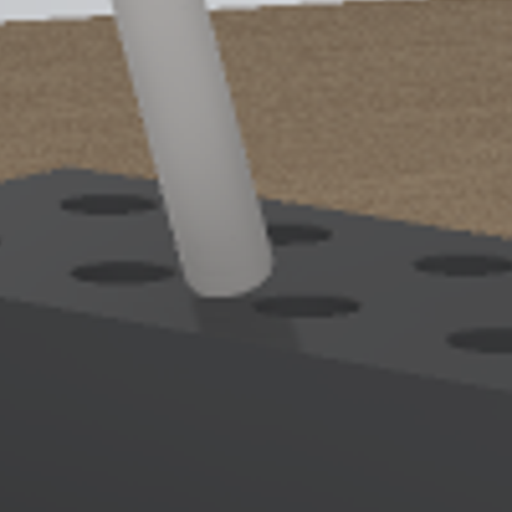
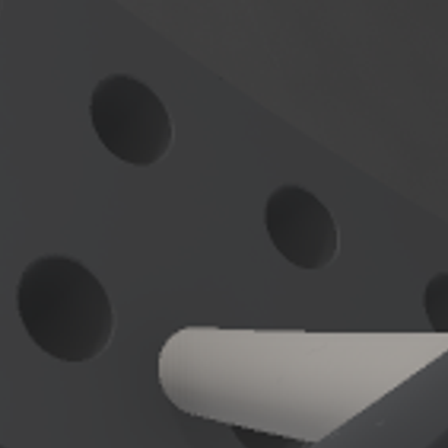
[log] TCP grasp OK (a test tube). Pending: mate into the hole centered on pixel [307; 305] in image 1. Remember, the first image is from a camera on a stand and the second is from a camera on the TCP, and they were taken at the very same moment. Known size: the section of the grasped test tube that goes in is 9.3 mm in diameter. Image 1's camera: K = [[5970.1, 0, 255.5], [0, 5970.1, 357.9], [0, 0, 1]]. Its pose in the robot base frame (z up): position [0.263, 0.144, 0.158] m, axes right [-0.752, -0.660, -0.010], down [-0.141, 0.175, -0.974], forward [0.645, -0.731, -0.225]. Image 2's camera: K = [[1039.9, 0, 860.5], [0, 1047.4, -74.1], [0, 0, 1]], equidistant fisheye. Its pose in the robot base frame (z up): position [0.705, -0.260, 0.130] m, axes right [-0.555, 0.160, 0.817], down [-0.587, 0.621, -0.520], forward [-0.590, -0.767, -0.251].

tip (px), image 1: [231, 277]
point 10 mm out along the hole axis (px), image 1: [307, 209]
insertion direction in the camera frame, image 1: [0.01, 0.97, 0.22]
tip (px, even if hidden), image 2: [195, 371]
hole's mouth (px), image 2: [268, 411]
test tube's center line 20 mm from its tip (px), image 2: [268, 381]
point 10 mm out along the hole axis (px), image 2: [313, 388]
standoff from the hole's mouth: 2 mm
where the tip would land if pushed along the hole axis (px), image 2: [189, 374]
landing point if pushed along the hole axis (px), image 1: [231, 292]
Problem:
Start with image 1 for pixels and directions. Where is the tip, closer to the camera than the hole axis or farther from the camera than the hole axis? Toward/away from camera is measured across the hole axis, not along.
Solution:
farther
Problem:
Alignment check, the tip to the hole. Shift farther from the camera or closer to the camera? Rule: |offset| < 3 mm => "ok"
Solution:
closer
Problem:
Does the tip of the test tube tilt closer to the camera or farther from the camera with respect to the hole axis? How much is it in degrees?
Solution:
15° farther
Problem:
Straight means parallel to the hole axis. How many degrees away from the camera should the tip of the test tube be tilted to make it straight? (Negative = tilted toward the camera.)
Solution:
-15°
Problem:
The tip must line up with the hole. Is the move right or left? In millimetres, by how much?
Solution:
8 mm right
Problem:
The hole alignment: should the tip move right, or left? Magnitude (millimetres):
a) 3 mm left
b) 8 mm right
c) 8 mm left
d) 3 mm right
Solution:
b
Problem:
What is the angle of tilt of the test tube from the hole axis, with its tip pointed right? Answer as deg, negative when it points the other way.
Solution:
+13
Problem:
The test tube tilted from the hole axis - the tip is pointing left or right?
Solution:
right
